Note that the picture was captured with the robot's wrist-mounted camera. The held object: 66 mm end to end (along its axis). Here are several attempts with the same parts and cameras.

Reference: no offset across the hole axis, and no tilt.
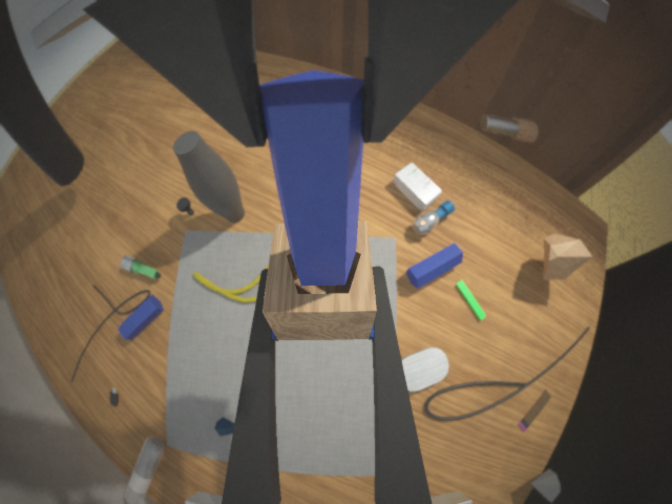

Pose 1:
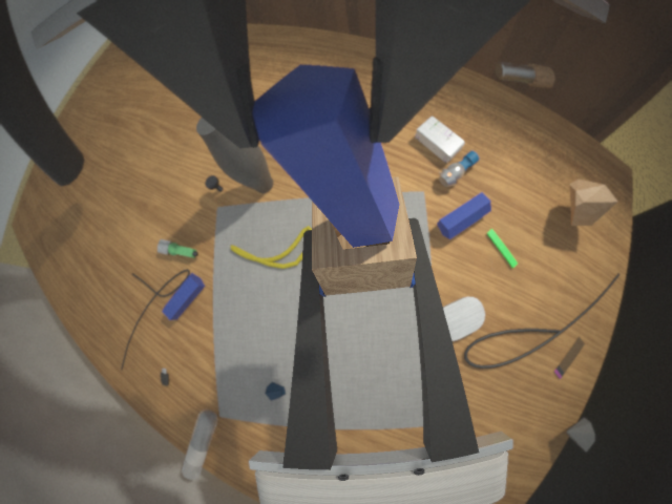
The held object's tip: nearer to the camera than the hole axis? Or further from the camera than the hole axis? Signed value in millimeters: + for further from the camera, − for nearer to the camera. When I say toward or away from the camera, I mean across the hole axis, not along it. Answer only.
-2.2

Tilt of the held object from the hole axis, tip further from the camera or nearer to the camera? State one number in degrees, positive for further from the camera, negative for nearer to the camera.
10

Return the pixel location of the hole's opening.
(363, 220)
